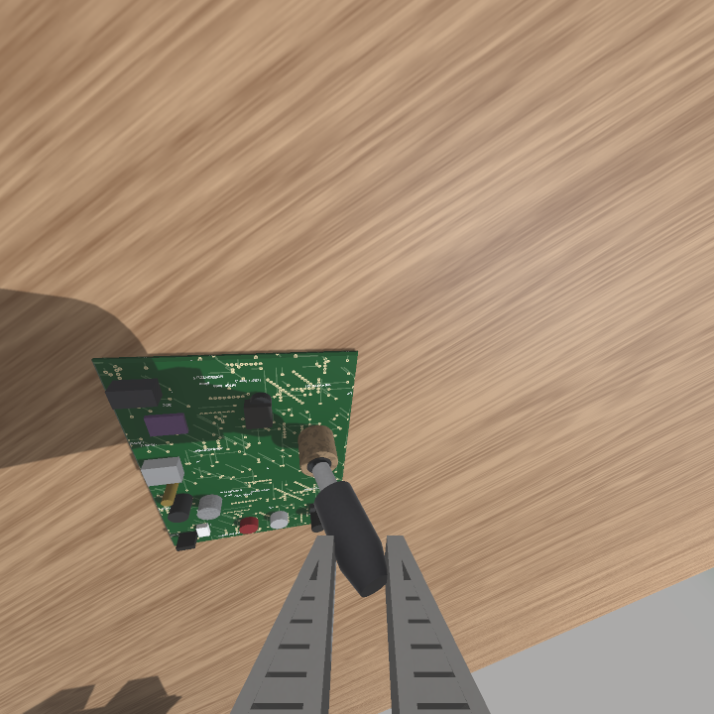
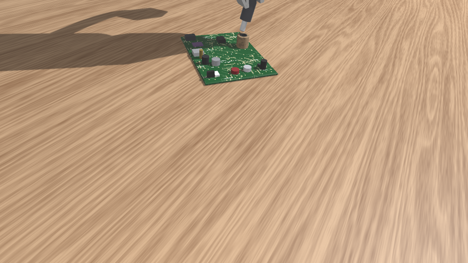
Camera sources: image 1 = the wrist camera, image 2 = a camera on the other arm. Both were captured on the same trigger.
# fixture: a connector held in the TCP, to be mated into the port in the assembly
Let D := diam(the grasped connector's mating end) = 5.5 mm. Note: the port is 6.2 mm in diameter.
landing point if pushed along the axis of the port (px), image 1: (318, 458)
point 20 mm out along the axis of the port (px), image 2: (245, 14)
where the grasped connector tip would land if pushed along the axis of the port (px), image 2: (241, 33)
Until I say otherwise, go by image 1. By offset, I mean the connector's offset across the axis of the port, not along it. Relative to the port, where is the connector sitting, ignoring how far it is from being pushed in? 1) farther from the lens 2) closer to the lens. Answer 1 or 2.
2
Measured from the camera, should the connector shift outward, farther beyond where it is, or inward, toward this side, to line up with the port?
Outward
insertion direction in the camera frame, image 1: [-0.22, -0.55, 0.81]
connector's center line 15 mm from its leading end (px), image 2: (246, 15)
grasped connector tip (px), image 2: (241, 30)
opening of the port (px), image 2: (243, 35)
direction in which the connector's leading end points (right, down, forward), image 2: [-0.29, 0.78, 0.56]
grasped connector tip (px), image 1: (319, 466)
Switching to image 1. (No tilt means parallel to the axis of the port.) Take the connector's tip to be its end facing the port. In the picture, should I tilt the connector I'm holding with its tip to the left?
No
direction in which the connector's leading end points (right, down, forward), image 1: [-0.45, -0.49, 0.74]
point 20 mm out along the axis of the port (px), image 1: (327, 526)
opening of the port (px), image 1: (319, 465)
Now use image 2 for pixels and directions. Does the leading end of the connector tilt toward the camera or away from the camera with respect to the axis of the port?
toward
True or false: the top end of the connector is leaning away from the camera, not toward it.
True
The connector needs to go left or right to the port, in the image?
Right
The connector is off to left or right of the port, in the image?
Left
